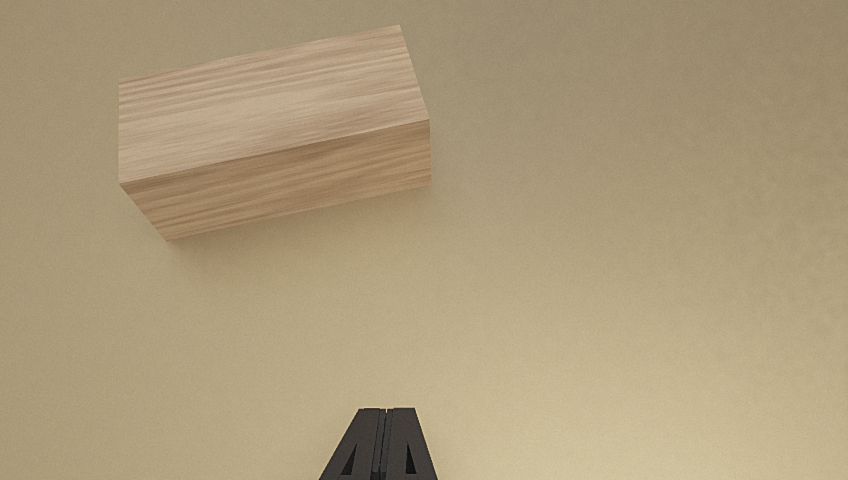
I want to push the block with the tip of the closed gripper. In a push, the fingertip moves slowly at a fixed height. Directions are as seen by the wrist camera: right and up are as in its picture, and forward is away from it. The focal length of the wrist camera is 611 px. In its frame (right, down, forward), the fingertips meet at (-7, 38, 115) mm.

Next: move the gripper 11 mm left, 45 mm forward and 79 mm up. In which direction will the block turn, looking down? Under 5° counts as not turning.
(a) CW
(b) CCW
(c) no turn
b
